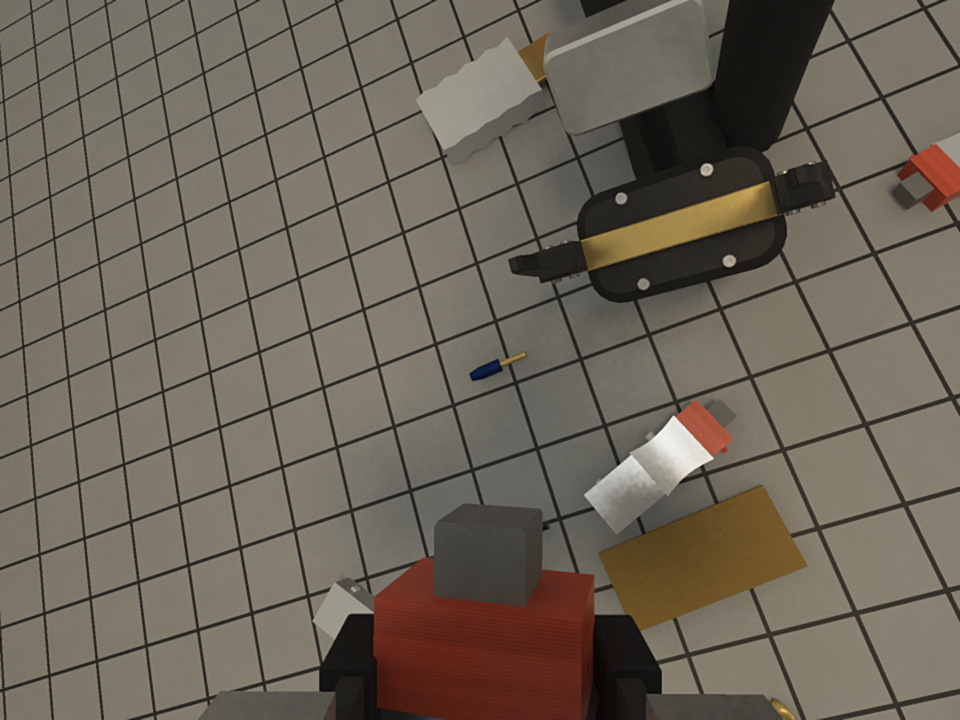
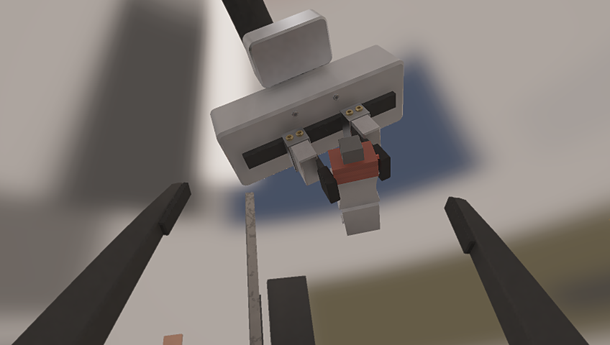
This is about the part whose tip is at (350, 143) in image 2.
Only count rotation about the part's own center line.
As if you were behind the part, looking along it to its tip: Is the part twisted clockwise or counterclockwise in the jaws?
counterclockwise
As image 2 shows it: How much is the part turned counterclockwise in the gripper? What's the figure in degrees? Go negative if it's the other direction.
-15.3
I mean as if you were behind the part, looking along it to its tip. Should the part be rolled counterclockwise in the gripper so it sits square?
no
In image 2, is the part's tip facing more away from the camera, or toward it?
toward
